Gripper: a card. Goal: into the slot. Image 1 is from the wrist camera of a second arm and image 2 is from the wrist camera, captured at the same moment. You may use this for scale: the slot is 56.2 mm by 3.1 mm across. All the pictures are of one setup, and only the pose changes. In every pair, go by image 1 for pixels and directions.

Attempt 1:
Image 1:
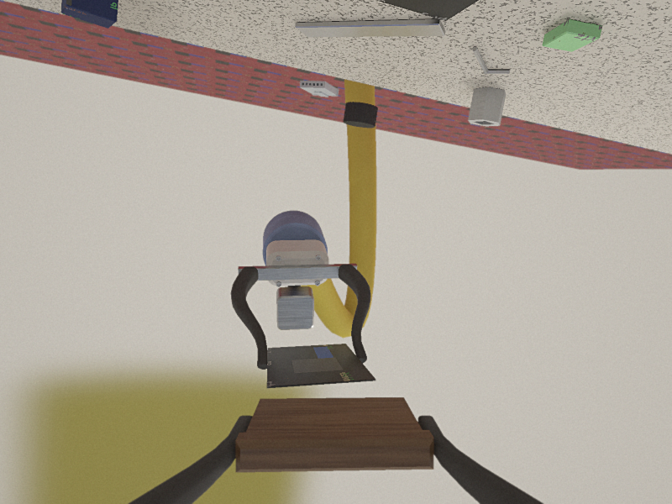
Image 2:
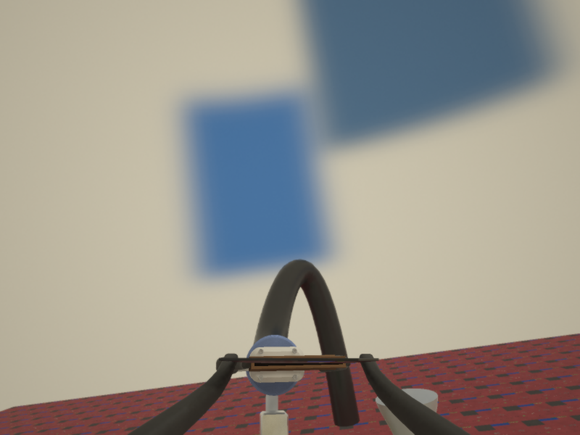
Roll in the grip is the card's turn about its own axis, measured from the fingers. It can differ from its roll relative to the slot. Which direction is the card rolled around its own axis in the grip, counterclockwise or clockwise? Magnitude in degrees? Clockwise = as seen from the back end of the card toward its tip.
0 degrees
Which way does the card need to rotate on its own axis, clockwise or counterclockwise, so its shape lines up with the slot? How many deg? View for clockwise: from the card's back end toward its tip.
Counterclockwise, 1 degree
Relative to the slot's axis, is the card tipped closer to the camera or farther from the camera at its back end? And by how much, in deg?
0 degrees
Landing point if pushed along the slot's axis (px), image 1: (322, 406)

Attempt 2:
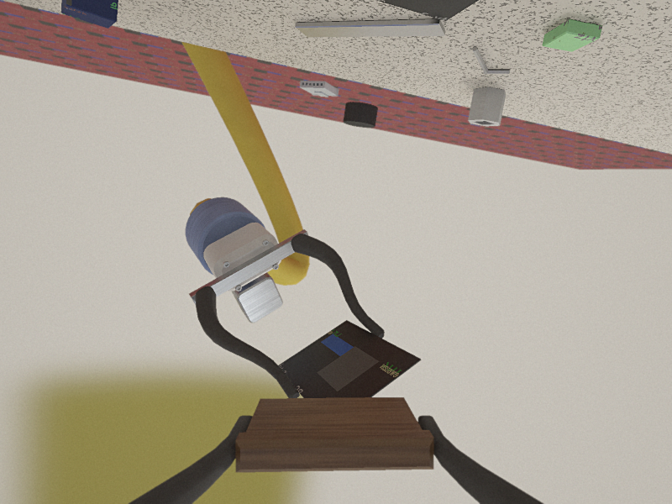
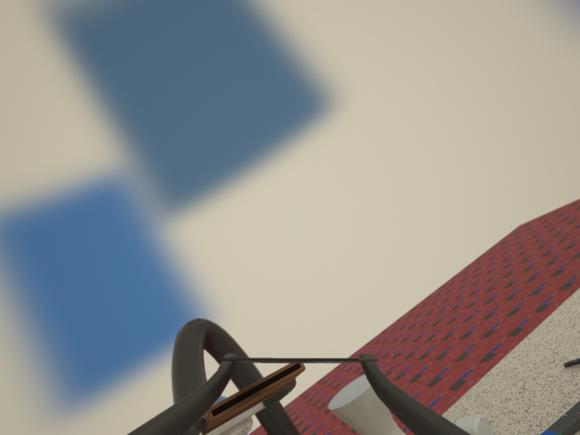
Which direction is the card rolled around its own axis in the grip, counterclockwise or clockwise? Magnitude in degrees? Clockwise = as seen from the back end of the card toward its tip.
0 degrees
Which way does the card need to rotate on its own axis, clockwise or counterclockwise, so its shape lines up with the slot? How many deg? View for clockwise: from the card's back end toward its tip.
Counterclockwise, 28 degrees
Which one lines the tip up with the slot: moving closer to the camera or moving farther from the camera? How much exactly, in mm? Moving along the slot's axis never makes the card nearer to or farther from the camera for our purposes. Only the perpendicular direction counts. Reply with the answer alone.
Closer, 4.9 mm
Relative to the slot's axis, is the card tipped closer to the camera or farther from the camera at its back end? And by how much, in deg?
Closer, 9 degrees
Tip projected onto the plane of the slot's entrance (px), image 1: (382, 405)

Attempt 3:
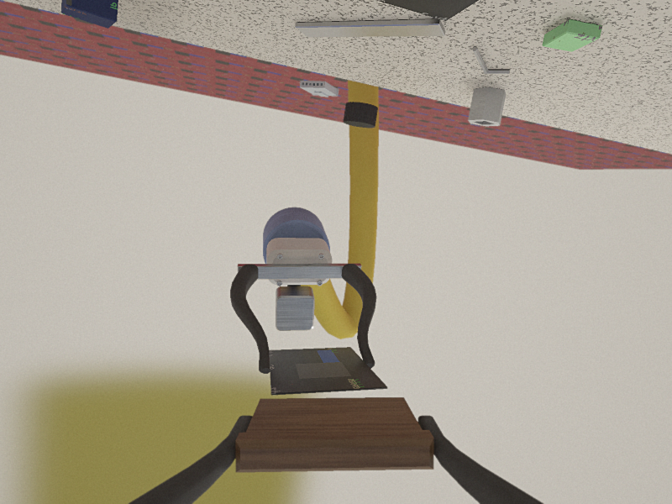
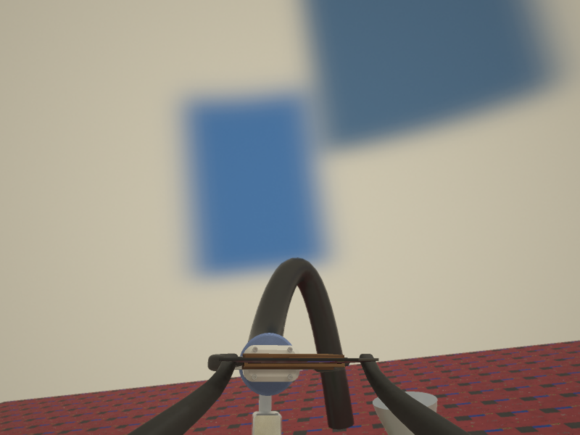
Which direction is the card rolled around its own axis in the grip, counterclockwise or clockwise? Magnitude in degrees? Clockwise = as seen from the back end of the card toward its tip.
0 degrees
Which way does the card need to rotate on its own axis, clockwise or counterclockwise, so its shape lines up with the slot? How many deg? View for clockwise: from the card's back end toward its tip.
0 degrees
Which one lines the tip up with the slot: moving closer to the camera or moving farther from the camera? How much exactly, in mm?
Farther, 1.0 mm
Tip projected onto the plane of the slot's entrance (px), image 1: (331, 403)
